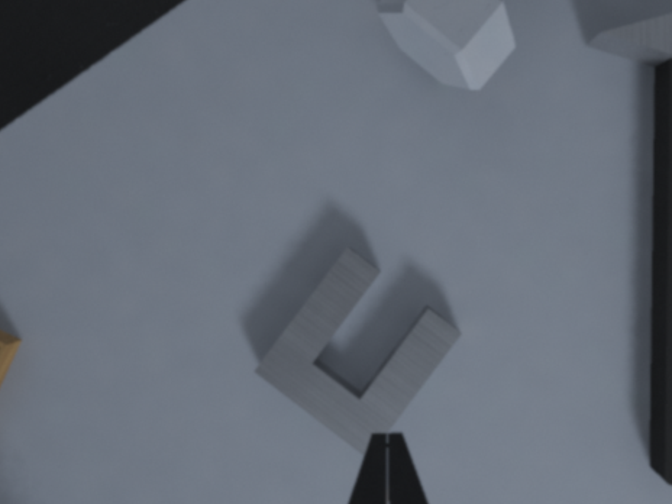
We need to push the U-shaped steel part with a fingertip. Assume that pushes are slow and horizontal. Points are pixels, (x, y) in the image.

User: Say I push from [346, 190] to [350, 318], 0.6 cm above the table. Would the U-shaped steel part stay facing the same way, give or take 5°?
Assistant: Yes
